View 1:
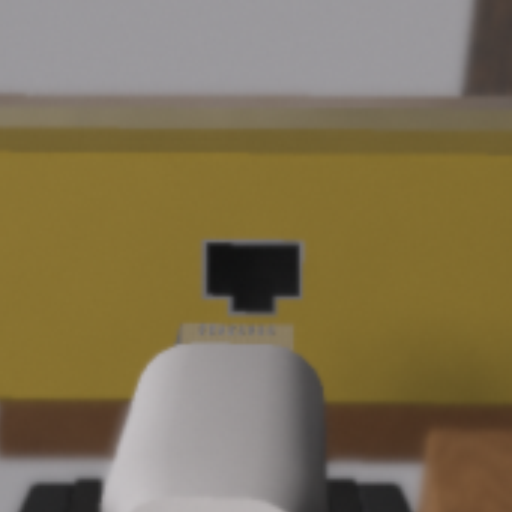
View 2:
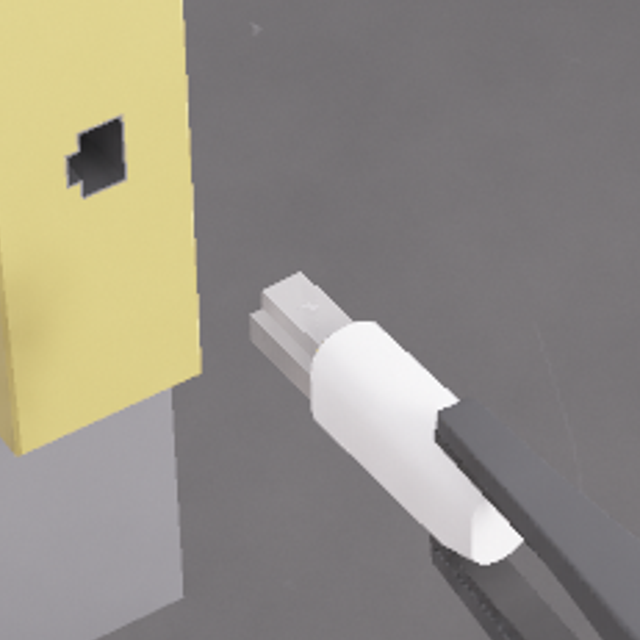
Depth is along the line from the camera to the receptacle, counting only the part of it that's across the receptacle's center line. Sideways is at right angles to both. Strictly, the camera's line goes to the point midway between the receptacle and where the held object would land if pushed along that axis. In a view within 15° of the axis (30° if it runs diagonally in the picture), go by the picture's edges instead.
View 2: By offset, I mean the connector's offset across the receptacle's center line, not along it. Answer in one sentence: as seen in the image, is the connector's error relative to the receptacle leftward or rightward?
Its error is rightward.

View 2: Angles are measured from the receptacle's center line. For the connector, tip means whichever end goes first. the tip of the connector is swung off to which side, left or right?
left

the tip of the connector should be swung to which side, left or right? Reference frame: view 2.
right
